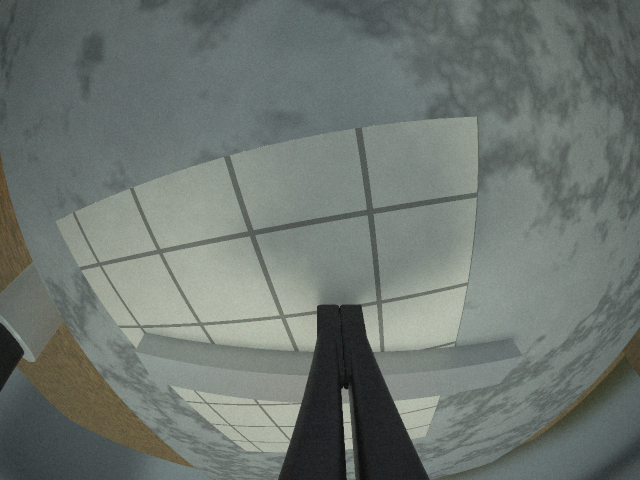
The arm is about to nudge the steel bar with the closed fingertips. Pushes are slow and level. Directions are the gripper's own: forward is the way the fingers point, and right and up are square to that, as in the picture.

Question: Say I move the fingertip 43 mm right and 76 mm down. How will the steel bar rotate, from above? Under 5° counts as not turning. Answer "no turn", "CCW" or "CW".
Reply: CW
